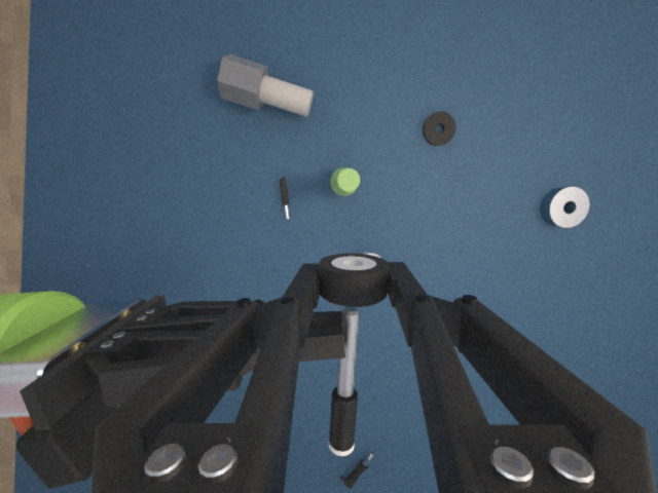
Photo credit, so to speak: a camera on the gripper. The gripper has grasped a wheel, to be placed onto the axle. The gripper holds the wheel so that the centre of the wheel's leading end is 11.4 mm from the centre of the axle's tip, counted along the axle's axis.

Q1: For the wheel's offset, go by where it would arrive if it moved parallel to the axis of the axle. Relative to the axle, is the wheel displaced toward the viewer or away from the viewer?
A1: Toward the viewer
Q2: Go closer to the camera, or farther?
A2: Farther.
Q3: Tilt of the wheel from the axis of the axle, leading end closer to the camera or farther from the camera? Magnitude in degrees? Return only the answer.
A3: farther, 0.5°
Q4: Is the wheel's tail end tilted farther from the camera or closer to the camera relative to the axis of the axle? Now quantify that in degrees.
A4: closer, 0.5°
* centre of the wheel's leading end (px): (352, 292)
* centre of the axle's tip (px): (350, 308)
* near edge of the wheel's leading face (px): (351, 307)
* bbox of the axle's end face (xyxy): [345, 306, 357, 311]
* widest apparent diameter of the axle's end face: 12 px
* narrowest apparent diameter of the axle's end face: 5 px
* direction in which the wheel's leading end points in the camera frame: [-0.01, 0.96, 0.27]
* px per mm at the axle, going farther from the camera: 0.9
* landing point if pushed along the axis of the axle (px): (351, 314)
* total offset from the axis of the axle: 6 mm
